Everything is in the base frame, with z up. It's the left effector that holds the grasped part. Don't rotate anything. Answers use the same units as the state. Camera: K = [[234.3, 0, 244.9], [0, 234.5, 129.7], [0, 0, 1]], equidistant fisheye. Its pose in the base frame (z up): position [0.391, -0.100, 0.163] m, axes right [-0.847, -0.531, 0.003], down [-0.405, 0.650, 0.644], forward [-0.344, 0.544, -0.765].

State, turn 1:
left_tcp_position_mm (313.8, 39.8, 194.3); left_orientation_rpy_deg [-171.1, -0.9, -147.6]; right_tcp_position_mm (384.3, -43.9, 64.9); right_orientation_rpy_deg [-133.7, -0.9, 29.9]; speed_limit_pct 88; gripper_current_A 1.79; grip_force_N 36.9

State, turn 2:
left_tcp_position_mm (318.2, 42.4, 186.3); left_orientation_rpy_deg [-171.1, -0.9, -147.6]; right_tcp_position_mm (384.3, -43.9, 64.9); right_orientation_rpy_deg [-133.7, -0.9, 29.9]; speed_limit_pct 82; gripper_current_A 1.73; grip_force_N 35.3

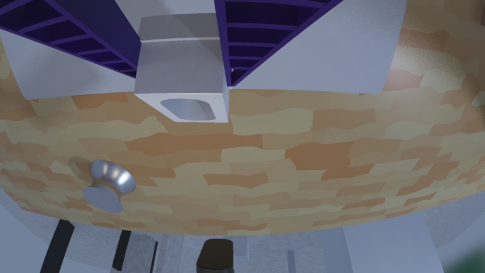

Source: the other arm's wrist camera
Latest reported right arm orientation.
[-133.7, -0.9, 29.9]
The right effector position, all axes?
(384.3, -43.9, 64.9)
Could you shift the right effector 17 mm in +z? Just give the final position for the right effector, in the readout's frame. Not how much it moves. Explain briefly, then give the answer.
Now at (384.3, -43.9, 64.9)
Move by (0.0, 0.0, 17.0)
x: 384.3 + 0.0 = 384.3
y: -43.9 + 0.0 = -43.9
z: 64.9 + 17.0 = 81.9
=> (384.3, -43.9, 81.9)
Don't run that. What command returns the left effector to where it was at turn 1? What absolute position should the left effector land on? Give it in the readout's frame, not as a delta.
(313.8, 39.8, 194.3)
